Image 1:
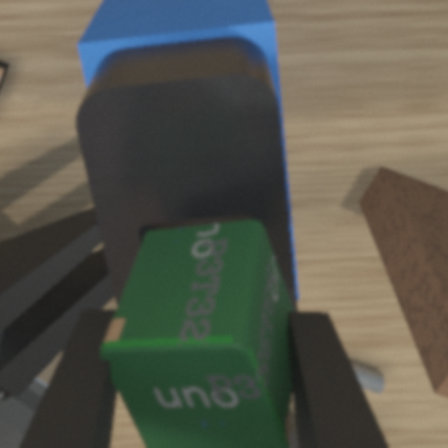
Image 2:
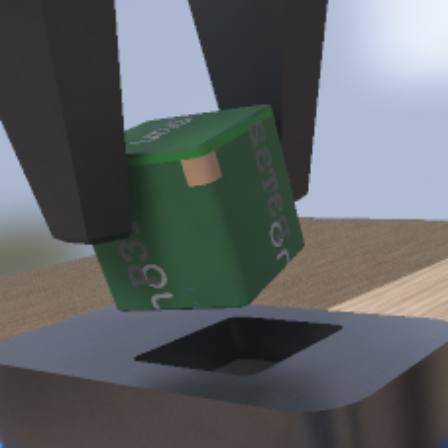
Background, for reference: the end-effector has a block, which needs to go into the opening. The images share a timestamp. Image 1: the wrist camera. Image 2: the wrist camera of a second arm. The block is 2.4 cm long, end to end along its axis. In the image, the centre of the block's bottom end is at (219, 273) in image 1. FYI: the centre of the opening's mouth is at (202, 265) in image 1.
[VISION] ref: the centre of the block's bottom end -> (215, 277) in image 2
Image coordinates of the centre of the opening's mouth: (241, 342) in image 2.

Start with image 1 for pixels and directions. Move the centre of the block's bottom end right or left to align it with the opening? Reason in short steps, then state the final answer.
Leading end at (219, 273), opening at (202, 265)
Gap along the axis ≈ 9.3 mm
Pushed straight in, it lands at (218, 236)
Its miss has a component of 15.9 px right
Scale that way ≈ 4.59 px/mm
Offset = 15.9 / 4.59 = 3.5 mm
Answer: left
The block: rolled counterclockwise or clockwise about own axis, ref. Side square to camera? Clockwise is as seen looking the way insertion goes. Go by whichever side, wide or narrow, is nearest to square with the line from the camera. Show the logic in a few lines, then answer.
Across its leading end, its midline runs from (165, 277) to (277, 268)
Square to the camera, that would run from (162, 256) to (278, 290)
So it's rolled about 27° counterclockwise
Answer: counterclockwise
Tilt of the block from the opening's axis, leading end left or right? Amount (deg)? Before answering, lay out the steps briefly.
Leading end at (219, 273)
20 mm back along its center line: (198, 379)
If it were straight, that would be at (222, 380)
The difference has a component of 24.6 px left
At about 6.23 px/mm, that's 24.6 / 6.23 = 3.9 mm
Its rear end leans asin(3.9 / 20) = 11° that way, so its leading end points right
Answer: 11 degrees right
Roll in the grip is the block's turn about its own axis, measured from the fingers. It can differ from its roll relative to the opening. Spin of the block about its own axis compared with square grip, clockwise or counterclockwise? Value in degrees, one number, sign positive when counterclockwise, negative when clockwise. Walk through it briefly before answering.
Across its leading end, its midline runs from (165, 277) to (277, 268)
Square in the fingers, that would run from (162, 262) to (279, 284)
So it's rolled about 19° counterclockwise
Answer: 19
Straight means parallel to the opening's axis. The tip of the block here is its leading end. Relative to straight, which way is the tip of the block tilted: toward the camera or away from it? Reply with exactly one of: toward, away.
toward
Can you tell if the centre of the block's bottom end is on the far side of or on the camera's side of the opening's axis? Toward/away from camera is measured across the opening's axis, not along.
camera's side
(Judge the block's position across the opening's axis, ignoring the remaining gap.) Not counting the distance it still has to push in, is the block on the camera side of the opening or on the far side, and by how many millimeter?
On the camera side, 8.1 mm.
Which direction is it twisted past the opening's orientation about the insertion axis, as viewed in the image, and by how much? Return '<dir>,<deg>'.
counterclockwise,12
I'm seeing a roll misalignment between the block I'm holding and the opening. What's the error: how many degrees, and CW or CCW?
12° CCW
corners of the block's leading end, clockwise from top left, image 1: (145, 231), (259, 219), (294, 314), (184, 320)
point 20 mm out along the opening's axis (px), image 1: (202, 357)
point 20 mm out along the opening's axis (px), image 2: (222, 216)
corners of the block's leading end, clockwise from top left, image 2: (116, 311), (190, 252), (305, 245), (246, 307)
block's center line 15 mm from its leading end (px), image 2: (187, 189)
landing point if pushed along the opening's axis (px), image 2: (224, 330)
